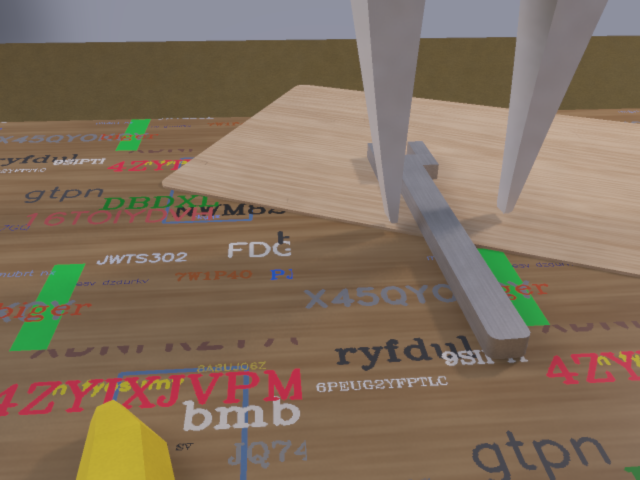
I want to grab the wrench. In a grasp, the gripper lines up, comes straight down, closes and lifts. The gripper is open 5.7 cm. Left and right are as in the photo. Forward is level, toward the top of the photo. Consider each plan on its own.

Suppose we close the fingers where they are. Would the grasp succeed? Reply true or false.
true

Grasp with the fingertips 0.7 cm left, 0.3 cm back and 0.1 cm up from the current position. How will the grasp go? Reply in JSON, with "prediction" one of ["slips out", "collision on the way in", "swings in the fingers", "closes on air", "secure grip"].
{"prediction": "secure grip"}

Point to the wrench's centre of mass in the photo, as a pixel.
(432, 213)

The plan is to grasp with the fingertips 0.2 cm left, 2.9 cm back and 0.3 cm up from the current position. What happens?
It's held firmly, and lifts cleanly.

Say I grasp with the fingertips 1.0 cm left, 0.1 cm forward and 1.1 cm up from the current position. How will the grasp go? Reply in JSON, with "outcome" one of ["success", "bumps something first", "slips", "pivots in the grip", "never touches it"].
{"outcome": "never touches it"}

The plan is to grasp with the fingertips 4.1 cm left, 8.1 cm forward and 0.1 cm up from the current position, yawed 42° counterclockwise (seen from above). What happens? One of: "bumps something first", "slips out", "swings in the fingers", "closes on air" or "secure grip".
slips out

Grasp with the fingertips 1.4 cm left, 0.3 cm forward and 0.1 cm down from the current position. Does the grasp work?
Yes.

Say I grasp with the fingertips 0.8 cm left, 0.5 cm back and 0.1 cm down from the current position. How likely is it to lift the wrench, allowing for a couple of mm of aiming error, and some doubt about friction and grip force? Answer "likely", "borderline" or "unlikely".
likely
